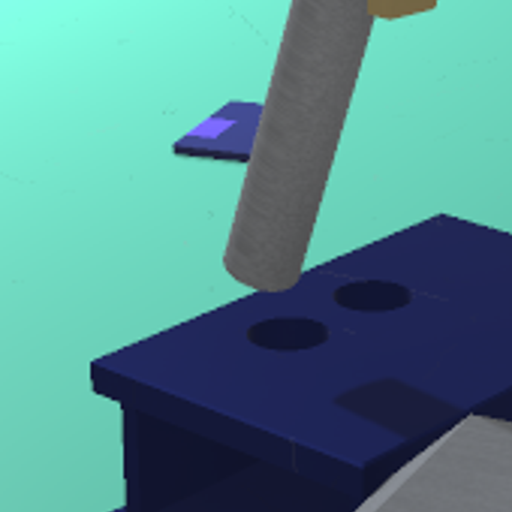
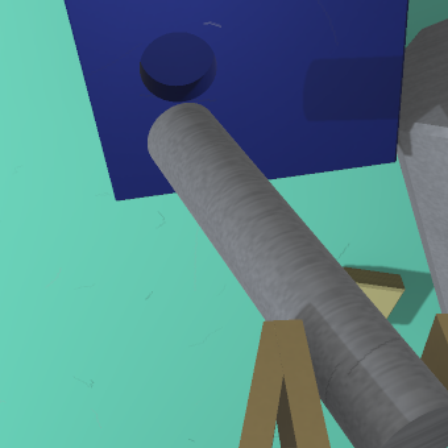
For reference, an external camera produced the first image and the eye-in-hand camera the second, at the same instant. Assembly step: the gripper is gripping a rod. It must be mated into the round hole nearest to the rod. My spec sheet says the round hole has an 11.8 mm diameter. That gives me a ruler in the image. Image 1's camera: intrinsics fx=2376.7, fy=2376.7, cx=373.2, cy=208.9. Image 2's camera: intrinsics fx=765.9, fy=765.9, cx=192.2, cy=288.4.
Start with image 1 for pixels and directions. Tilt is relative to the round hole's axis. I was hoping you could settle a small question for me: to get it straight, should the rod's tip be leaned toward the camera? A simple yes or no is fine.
Yes
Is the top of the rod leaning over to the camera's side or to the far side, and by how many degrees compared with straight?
To the camera's side, 16 degrees.
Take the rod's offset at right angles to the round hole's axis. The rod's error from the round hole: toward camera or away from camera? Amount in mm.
Toward camera, 2.8 mm.
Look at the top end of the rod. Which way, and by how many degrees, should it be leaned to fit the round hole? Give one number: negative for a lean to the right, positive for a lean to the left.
+13°
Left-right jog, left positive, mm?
-3.6 mm
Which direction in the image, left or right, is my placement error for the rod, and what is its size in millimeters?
Left, 3.6 mm
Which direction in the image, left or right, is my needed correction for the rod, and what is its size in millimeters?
Right, 3.6 mm
